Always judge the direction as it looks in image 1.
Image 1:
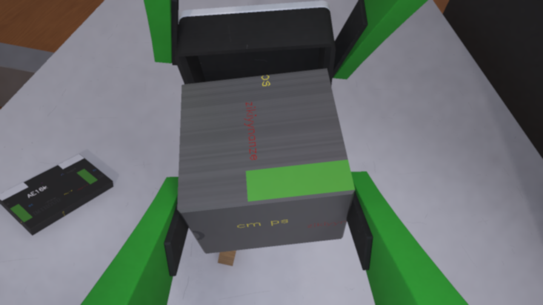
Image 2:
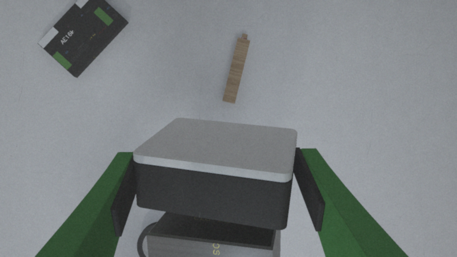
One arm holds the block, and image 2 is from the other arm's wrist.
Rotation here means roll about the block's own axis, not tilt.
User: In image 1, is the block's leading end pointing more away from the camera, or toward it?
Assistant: Away

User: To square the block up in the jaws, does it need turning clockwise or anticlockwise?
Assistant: Clockwise

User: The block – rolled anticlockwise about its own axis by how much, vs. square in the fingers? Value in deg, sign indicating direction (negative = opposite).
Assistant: 3.2
